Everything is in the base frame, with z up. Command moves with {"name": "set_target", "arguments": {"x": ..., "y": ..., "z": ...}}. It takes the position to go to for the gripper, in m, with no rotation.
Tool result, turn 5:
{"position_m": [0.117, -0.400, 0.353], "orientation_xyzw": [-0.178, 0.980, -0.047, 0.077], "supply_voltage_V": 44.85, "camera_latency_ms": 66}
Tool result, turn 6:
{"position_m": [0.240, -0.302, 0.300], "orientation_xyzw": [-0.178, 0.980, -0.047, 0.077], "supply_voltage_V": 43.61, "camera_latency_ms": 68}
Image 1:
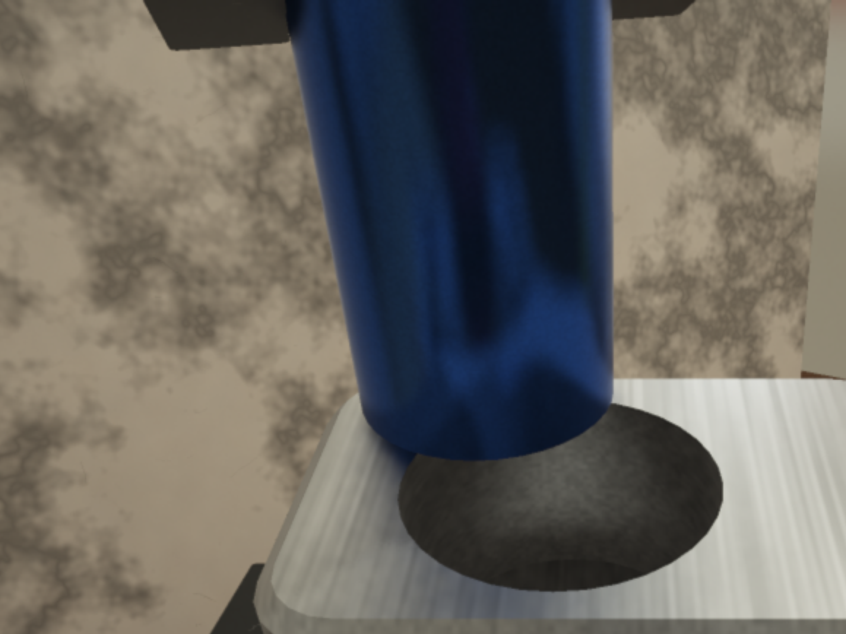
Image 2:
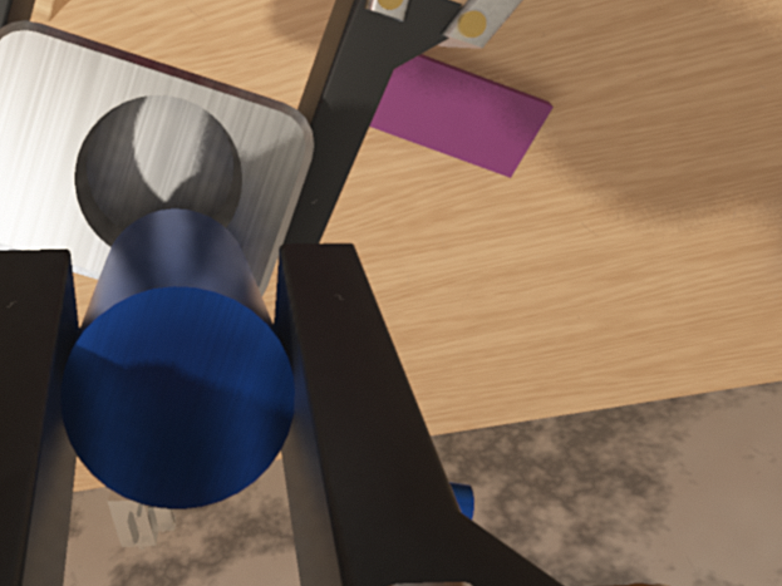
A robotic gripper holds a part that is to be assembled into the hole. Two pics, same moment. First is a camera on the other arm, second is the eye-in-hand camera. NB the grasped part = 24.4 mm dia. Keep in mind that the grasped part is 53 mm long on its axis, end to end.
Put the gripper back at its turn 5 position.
{"name": "set_target", "arguments": {"x": 0.117, "y": -0.400, "z": 0.353}}
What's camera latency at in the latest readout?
68 ms
